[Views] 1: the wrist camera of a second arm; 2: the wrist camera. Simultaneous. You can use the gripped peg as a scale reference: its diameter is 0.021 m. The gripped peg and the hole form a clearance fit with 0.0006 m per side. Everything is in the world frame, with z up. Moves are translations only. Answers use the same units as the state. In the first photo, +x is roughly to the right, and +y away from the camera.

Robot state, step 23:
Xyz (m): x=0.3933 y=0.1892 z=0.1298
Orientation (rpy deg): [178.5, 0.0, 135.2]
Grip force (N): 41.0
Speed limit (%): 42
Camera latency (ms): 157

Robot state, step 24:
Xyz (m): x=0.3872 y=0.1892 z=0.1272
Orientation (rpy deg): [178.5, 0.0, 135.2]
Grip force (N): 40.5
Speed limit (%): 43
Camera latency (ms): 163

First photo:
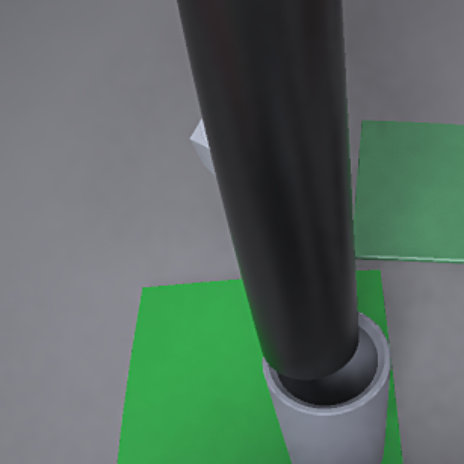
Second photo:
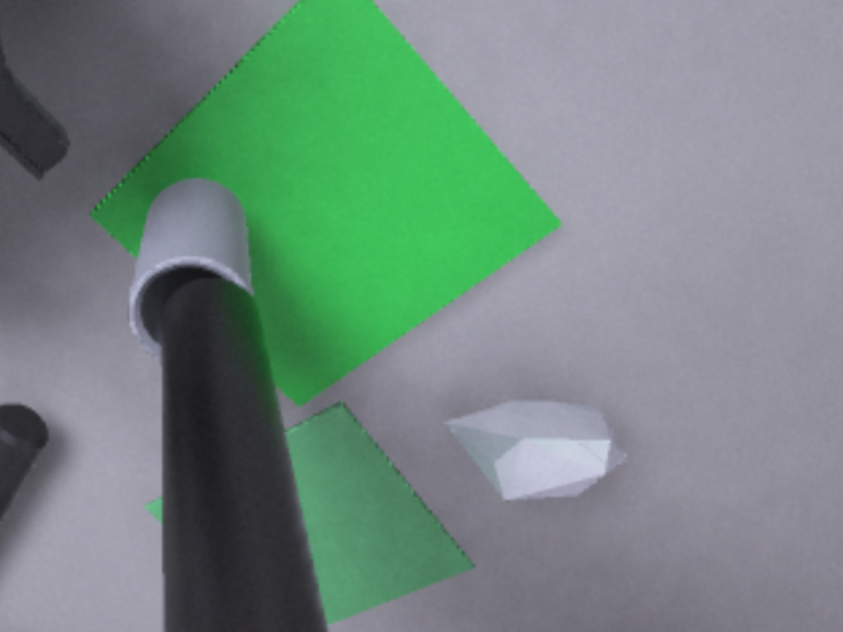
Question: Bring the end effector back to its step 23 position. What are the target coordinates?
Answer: x=0.3933 y=0.1892 z=0.1298

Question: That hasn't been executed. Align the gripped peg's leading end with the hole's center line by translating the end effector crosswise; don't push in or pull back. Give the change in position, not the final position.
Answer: x=0.0033 y=-0.0026 z=0.0000
